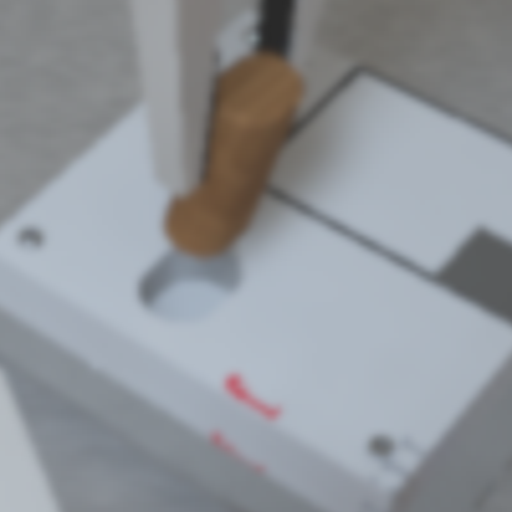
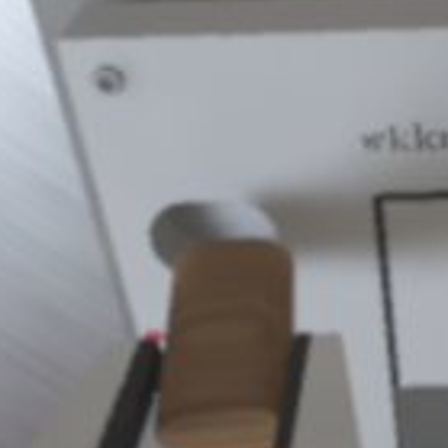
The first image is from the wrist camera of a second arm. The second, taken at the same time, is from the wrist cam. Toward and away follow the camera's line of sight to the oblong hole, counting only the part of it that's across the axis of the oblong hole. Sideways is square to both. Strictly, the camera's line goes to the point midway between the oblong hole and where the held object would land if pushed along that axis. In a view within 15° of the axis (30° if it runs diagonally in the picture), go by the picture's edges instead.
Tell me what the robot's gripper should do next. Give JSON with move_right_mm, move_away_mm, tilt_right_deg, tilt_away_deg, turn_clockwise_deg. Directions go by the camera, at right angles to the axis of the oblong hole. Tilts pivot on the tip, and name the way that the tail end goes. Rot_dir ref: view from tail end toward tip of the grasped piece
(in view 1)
{"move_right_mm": -1.5, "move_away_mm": -4.4, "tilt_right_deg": -10, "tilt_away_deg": 0, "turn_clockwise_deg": 0}

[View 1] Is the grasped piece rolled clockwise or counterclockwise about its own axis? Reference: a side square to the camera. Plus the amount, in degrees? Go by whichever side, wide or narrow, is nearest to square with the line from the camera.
Clockwise, 21°

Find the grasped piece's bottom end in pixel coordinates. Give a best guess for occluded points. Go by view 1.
(205, 225)

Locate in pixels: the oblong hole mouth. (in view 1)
(190, 281)

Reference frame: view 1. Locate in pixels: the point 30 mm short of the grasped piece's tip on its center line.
(257, 87)

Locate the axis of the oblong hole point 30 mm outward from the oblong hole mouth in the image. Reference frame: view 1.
(204, 144)

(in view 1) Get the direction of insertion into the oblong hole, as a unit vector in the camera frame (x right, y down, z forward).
[0.04, 0.62, 0.79]

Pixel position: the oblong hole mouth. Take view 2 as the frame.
(214, 241)

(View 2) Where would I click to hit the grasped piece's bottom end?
(235, 265)

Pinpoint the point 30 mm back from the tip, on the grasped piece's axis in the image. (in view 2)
(224, 433)

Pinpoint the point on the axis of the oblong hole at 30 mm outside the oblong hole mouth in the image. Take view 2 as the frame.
(171, 371)

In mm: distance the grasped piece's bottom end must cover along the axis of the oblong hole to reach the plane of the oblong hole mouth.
8.4 mm

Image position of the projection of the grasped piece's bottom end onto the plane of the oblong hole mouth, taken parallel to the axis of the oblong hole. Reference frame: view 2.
(244, 233)

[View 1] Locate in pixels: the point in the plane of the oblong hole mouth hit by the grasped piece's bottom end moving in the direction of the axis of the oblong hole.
(202, 261)

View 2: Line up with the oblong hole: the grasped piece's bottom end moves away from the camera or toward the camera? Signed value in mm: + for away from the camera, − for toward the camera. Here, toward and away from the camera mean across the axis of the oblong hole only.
2.8
